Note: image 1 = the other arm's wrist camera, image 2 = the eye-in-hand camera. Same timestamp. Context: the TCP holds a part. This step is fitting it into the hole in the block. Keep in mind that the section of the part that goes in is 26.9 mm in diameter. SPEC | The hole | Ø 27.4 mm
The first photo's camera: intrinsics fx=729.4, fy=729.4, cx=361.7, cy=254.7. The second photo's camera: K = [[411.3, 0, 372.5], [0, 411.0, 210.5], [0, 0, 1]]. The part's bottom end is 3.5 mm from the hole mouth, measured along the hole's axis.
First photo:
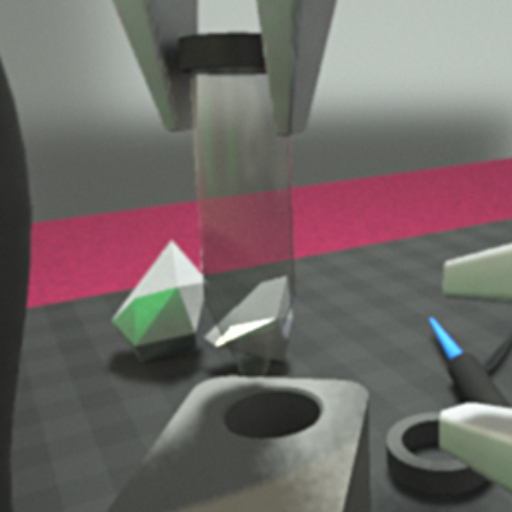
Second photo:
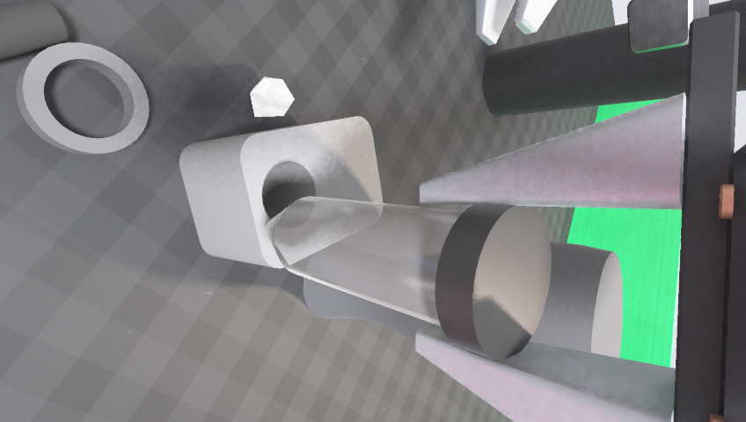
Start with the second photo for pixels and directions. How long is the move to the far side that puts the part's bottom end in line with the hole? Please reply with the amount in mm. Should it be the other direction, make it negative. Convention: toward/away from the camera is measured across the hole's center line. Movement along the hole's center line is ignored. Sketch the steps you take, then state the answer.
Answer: The second photo: tip at (273, 227), hole at (292, 194)
The first photo: tip at (253, 374), hole at (272, 410)
Let g be the gap along the axis, d the offset away from the second photo's camera, and s the offset downward in the second photo
s ≈ 13.2 mm
In the second photo it looks -6.9 mm out along the axis: 0.64 g + 0.77 d - 0.05 s = -6.9
In the first photo it looks 11.1 mm out along the axis: 0.87 g - 0.41 d + 0.27 s = 11.1
Solving: g = 3.5 mm, d = -11.0 mm
=> +11.0

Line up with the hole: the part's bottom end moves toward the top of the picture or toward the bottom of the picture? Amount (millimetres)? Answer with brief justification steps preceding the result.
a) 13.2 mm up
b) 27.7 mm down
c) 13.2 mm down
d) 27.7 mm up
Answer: Tip at (273, 227), hole at (292, 194)
Gap along the axis ≈ 3.5 mm
Pushed straight in, it lands at (268, 227)
Its miss has a component of 33.6 px toward the bottom of the picture
Scale that way ≈ 2.54 px/mm
Offset = 33.6 / 2.54 = 13.2 mm
=> a

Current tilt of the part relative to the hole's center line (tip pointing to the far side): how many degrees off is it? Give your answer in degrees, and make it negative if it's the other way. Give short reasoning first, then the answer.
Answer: If it were straight, the part would be seen about 37° from end-on
It's seen about 31° from end-on
Its tail end leans 37 - 31 = 6° to the near side, so its tip points to the far side
=> +6

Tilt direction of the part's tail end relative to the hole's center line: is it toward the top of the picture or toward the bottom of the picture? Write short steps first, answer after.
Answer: Tip at (273, 227)
50 mm back along its center line: (361, 247)
If it were straight, that would be at (376, 237)
The difference has a component of 9.7 px toward the bottom of the picture
At about 3.39 px/mm, that's 9.7 / 3.39 = 2.9 mm
Its tail end leans asin(2.9 / 50) = 3° that way, so its tip points toward the top of the picture
=> down
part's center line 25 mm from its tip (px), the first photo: (249, 294)
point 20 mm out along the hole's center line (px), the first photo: (268, 346)
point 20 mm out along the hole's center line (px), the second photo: (327, 195)
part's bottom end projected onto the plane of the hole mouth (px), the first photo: (254, 385)

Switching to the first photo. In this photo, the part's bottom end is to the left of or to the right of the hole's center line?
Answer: left

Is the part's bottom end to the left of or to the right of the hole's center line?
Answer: left
